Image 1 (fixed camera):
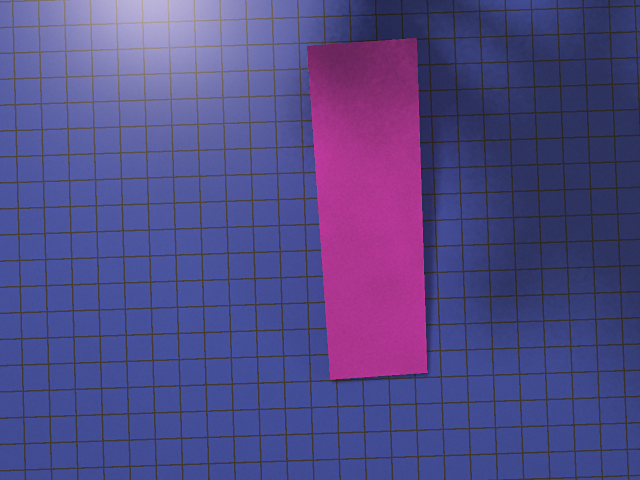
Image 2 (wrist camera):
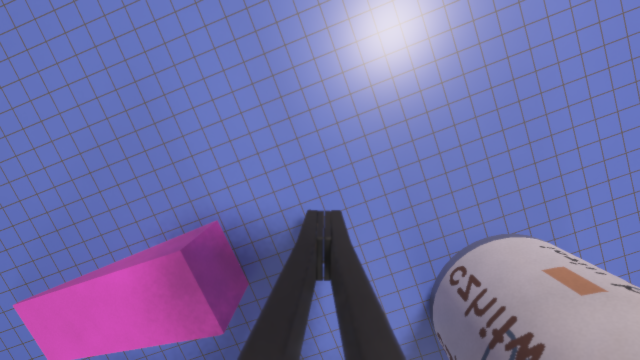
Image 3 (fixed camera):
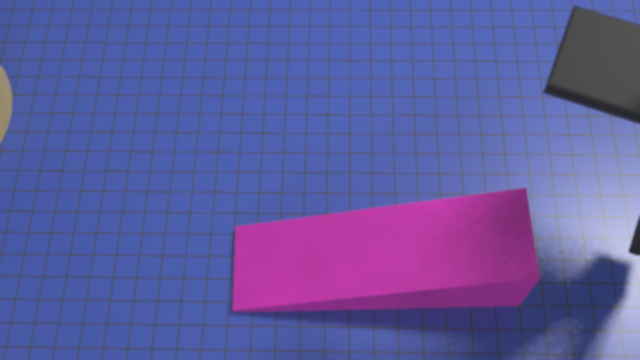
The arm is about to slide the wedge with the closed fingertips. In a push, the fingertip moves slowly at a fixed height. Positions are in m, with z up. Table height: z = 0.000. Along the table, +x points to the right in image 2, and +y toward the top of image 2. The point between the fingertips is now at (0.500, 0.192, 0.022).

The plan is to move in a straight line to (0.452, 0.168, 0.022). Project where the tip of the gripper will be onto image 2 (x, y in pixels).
(209, 283)

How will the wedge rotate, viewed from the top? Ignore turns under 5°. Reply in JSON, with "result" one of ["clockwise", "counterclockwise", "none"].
{"result": "none"}
